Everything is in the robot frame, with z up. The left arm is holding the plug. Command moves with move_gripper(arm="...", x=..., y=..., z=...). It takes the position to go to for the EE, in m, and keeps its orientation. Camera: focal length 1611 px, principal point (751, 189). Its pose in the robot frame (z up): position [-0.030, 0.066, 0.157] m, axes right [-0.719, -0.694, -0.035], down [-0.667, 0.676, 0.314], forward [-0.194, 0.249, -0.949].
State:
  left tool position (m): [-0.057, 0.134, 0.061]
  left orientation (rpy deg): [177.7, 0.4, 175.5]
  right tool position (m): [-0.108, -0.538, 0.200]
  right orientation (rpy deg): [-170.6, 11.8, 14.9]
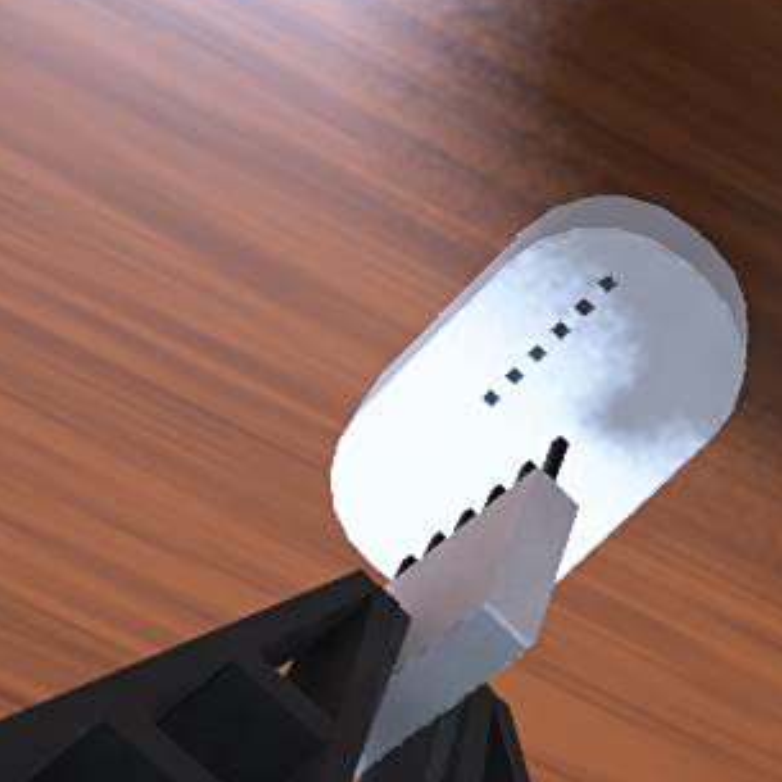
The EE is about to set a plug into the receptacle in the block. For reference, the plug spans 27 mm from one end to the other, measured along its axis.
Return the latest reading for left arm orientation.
[177.7, 0.4, 175.5]

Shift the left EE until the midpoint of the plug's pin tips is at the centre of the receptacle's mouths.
move_gripper(arm="left", x=-0.057, y=0.133, z=0.031)

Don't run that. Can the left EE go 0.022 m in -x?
move_gripper(arm="left", x=-0.079, y=0.134, z=0.061)
